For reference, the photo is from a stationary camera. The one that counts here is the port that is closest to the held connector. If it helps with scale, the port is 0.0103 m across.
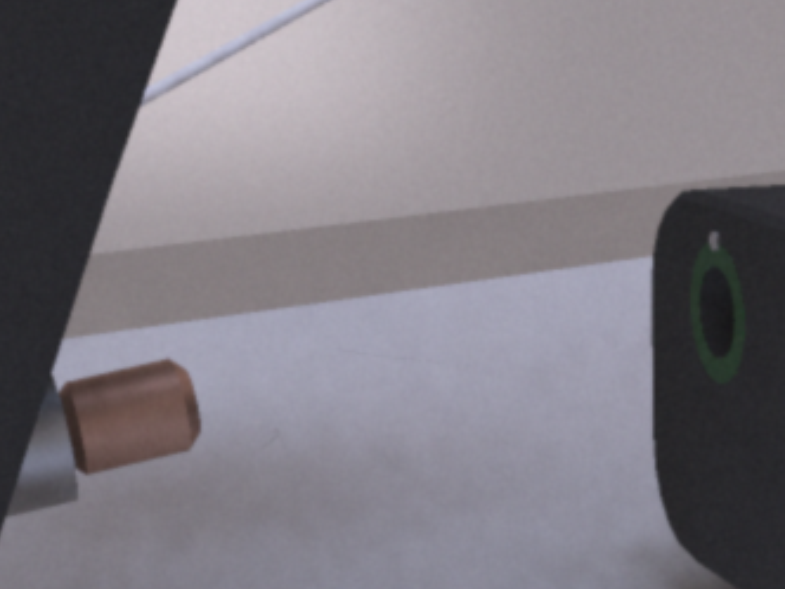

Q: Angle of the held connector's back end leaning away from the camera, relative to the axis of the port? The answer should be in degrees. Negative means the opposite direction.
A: 2
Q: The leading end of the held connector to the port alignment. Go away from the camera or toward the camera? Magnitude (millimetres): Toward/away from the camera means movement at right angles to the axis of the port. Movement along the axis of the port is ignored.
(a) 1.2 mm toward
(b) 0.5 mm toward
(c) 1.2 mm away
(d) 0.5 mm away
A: c
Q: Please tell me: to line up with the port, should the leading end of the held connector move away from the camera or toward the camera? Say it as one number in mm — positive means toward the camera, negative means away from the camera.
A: -1.2
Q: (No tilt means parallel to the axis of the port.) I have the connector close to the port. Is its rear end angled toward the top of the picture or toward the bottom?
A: Bottom
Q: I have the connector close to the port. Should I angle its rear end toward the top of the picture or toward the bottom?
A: Top
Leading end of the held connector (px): x=192, y=401
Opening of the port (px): x=717, y=312
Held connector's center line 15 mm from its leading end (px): x=52, y=434
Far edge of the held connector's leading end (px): x=187, y=401
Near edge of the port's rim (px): x=734, y=310
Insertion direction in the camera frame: [0.97, -0.05, 0.23]
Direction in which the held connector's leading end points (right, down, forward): [0.96, -0.21, 0.20]
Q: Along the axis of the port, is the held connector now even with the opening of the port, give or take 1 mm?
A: No
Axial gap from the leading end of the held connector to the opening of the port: 59.5 mm
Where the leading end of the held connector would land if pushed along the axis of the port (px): x=725, y=362
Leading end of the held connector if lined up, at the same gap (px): x=187, y=347
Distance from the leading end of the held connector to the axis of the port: 5.7 mm
